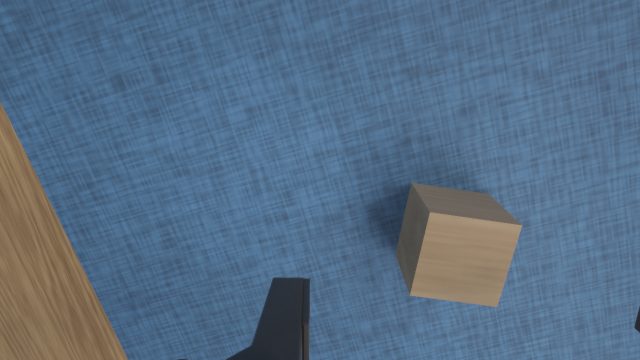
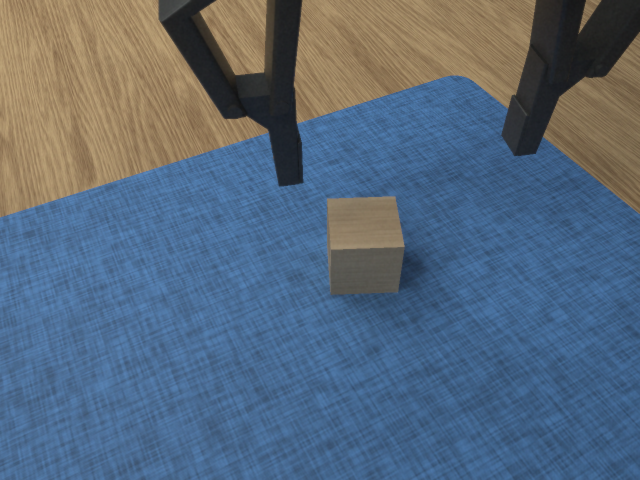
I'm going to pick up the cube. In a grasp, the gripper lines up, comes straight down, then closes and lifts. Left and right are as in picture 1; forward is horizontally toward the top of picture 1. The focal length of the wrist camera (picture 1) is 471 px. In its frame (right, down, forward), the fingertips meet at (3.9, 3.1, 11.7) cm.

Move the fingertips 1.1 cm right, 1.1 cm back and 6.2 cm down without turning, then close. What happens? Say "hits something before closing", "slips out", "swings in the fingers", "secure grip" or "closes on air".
secure grip

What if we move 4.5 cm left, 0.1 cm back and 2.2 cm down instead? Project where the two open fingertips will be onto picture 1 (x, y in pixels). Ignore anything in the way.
(155, 263) and (435, 265)

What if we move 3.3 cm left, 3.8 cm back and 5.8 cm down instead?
(225, 305) and (436, 307)

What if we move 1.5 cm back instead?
(311, 354) and (628, 356)
